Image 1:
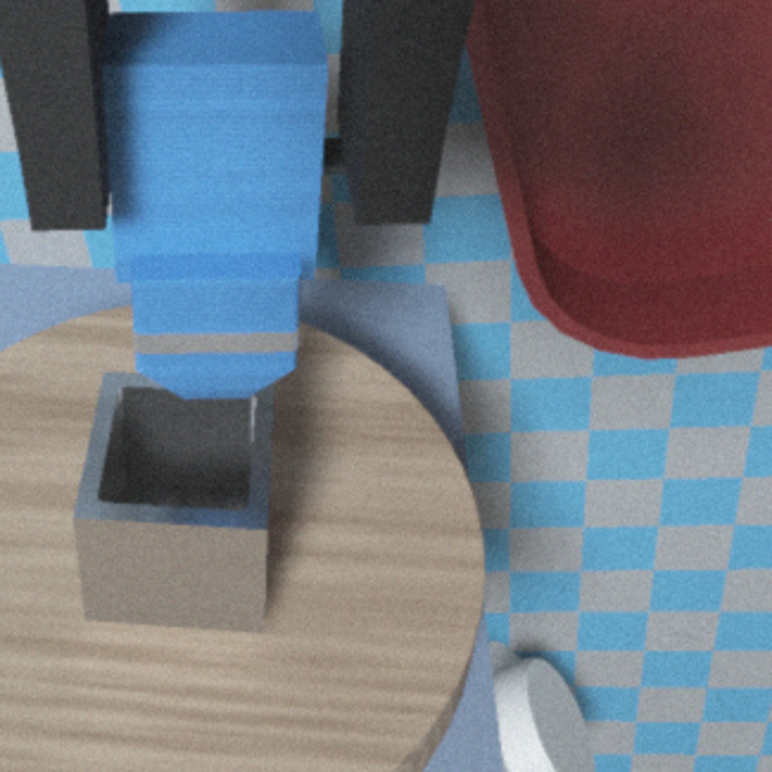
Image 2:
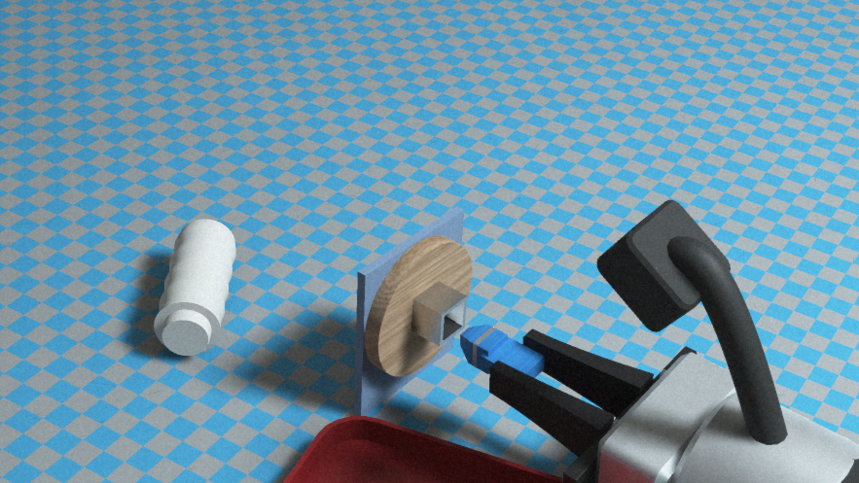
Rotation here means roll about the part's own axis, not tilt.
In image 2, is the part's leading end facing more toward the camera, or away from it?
Away
